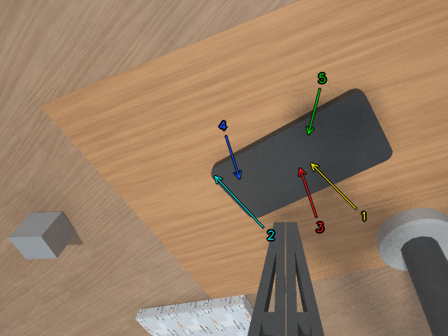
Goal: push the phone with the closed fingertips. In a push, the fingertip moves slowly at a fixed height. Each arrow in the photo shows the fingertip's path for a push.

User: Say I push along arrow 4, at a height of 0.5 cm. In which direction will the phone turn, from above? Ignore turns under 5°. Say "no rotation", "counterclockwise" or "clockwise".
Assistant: counterclockwise

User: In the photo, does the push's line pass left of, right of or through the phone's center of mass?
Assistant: Left of it

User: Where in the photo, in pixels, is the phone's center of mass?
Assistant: (299, 161)

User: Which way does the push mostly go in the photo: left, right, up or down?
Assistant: down

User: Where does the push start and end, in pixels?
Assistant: From (225, 136) to (239, 178)
